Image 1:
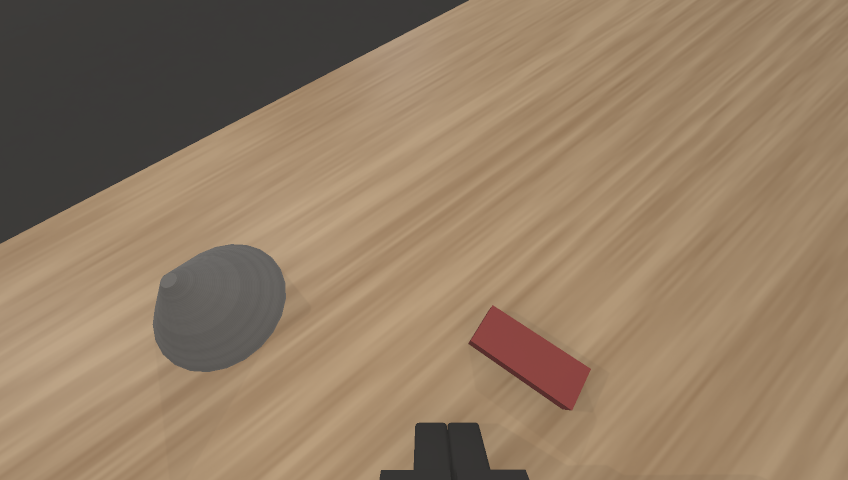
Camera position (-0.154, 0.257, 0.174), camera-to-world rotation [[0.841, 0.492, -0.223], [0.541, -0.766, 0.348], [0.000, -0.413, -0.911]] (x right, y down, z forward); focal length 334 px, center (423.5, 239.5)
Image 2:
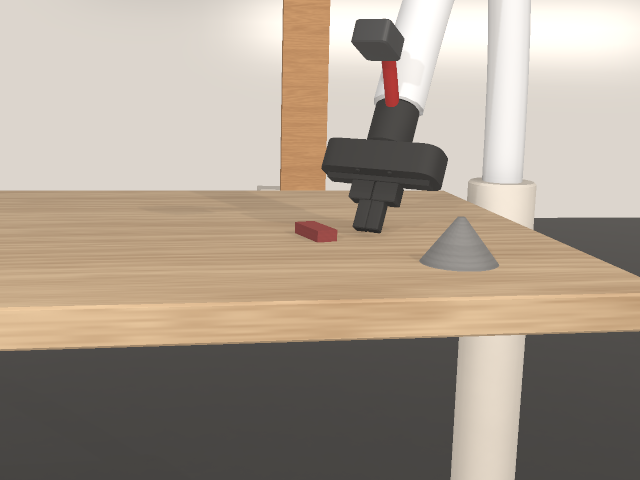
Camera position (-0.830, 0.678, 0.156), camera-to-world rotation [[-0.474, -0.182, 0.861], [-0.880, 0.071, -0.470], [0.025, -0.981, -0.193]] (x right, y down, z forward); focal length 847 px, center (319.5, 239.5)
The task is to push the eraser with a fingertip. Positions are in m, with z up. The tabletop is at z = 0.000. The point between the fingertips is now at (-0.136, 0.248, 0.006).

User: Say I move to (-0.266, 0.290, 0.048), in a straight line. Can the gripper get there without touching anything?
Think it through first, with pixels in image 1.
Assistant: Path of the gripper's tip: (446, 433) to (255, 177)
Height above the table: 0.006 m to 0.048 m
Nothing is in the way.
Answer: Yes
